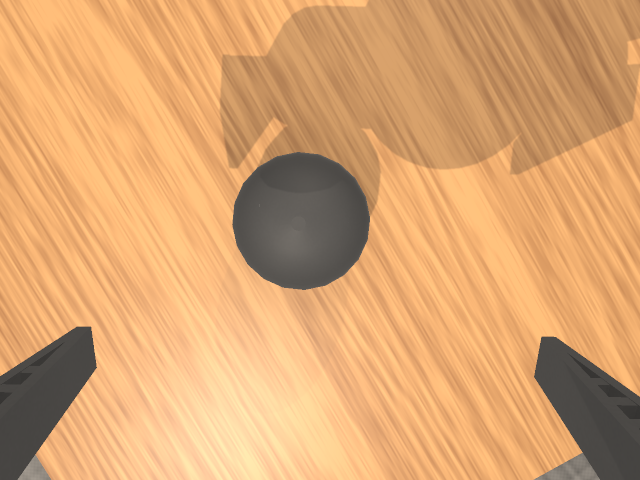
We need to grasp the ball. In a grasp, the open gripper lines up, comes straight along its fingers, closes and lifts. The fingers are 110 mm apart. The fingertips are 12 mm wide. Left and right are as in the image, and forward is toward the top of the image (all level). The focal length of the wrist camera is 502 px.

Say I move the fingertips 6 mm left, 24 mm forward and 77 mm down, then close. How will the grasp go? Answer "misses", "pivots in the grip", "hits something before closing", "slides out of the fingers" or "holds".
holds
